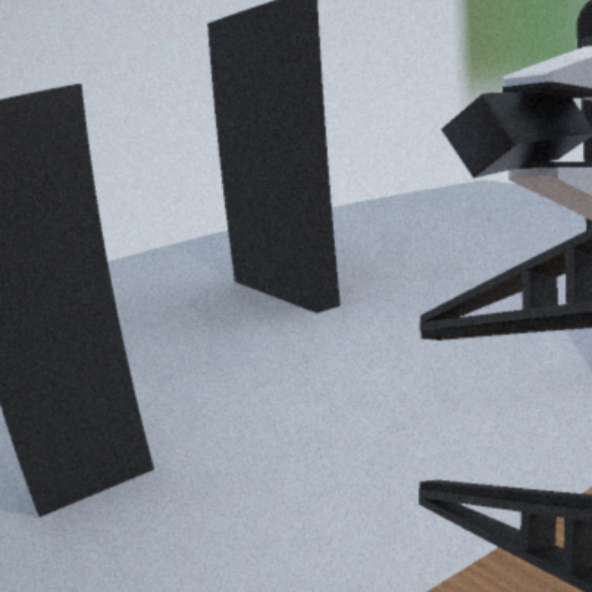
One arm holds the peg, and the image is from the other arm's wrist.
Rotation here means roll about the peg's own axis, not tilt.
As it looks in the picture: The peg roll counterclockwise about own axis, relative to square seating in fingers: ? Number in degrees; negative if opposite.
31
